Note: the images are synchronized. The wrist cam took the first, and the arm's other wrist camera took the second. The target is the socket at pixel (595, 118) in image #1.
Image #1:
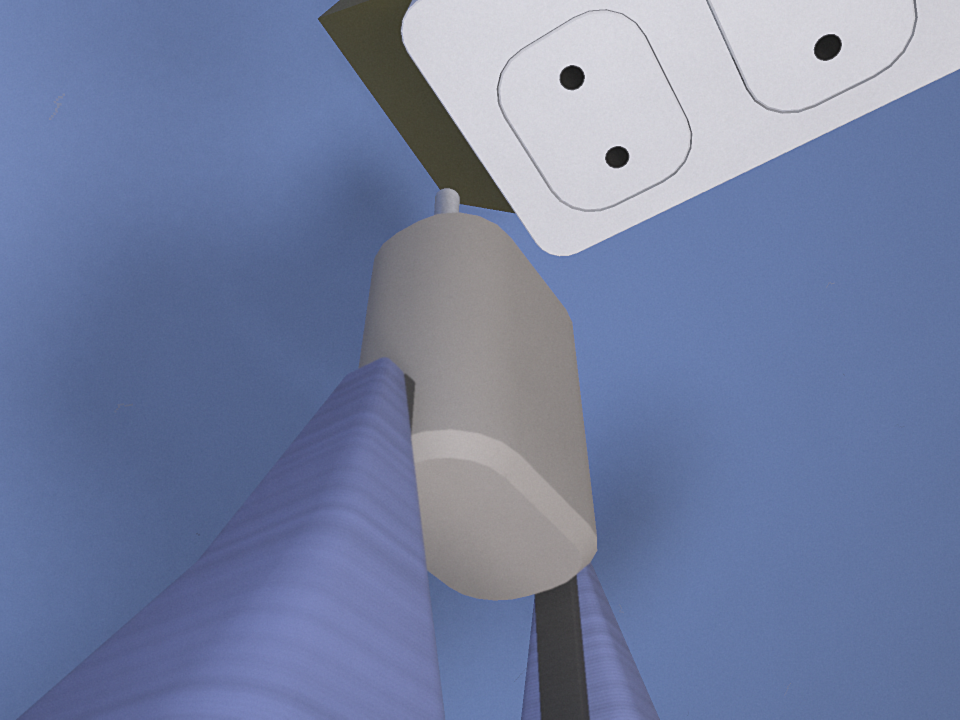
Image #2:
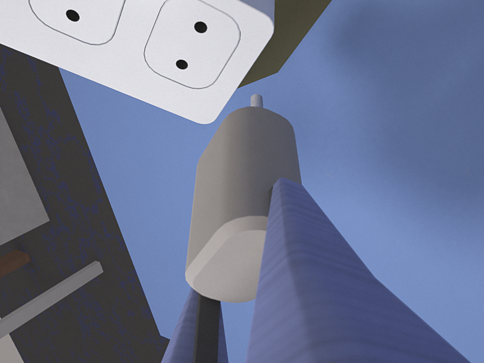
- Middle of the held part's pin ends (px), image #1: (476, 233)
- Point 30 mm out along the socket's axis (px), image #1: (599, 189)
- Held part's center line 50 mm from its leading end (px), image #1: (475, 442)
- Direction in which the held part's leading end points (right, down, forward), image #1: [0.00, -0.71, 0.70]
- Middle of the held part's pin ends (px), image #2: (243, 117)
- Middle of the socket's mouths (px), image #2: (190, 46)
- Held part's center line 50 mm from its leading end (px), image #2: (244, 223)
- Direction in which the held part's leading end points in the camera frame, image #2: [0.00, -0.71, 0.70]
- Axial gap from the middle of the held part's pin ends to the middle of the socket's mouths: 24.5 mm
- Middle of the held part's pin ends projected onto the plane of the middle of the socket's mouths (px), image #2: (247, 75)
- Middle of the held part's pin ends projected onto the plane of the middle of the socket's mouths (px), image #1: (486, 173)
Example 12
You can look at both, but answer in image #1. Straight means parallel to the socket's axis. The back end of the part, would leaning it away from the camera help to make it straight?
No
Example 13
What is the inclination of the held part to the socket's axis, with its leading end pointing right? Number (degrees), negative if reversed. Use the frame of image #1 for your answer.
-4.8
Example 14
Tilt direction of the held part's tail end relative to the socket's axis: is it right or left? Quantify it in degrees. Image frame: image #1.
Right, 4.8°
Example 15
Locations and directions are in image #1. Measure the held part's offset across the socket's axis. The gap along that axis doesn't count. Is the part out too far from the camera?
Yes
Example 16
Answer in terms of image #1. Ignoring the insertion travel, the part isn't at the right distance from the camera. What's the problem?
It's too far from the camera.
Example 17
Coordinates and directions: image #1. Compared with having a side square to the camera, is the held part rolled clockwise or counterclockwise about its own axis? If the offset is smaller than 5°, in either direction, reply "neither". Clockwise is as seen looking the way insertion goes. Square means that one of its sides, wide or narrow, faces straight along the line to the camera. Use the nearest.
Counterclockwise
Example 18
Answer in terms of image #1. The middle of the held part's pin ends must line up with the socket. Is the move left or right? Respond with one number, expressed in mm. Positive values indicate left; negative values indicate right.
-21.3
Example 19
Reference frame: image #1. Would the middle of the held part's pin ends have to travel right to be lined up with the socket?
Yes
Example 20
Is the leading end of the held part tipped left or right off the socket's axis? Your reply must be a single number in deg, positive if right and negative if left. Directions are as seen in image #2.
-2.0
